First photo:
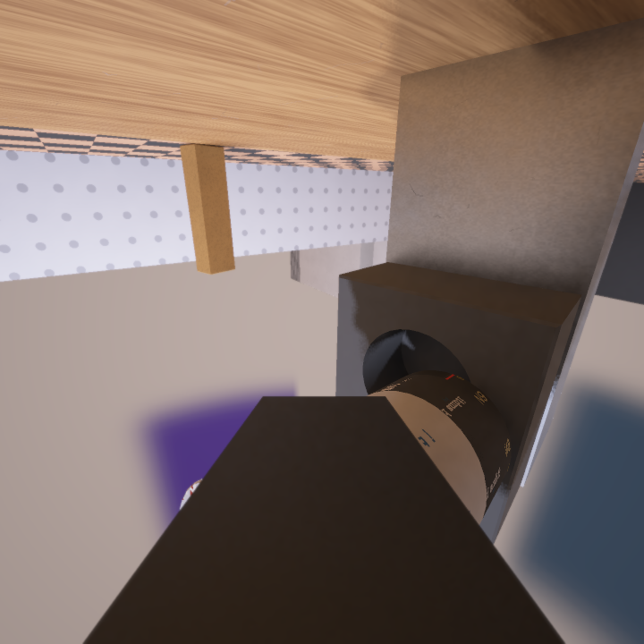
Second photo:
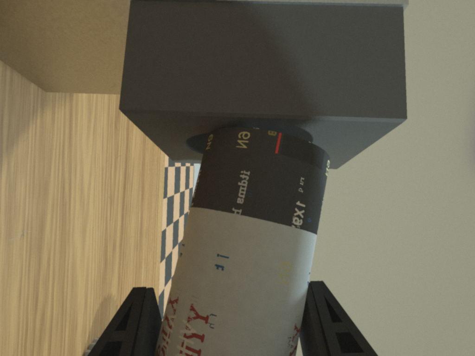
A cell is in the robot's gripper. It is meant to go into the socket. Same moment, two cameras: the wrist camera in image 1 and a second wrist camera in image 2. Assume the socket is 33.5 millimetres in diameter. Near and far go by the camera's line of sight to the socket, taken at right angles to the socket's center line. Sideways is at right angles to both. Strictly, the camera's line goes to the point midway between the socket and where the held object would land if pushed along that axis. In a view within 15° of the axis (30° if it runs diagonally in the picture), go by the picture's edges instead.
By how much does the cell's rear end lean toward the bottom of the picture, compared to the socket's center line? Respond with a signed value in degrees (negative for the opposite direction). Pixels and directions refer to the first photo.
-4
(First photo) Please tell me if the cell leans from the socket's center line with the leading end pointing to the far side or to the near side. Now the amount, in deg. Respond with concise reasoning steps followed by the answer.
Leading end at (439, 432)
10 mm back along its center line: (423, 448)
If it were straight, that would be at (421, 453)
The difference has a component of 4.7 px to the near side
At about 2.97 px/mm, that's 4.7 / 2.97 = 1.6 mm
Its rear end leans asin(1.6 / 10) = 9° that way, so its leading end points to the far side
=> far side, 9°
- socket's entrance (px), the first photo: (411, 387)
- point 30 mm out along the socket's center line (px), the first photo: (341, 444)
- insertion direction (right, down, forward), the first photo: [0.68, -0.27, 0.68]
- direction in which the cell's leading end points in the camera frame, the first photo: [0.65, -0.12, 0.75]
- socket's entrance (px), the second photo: (240, 147)
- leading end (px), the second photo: (267, 149)
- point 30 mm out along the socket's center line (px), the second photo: (236, 249)
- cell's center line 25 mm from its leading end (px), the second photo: (248, 241)
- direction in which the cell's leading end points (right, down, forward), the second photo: [0.21, -0.96, 0.17]
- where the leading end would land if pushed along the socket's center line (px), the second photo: (268, 139)
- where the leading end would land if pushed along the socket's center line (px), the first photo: (444, 427)
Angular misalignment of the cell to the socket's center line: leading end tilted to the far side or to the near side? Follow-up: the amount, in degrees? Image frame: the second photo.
far side, 1°
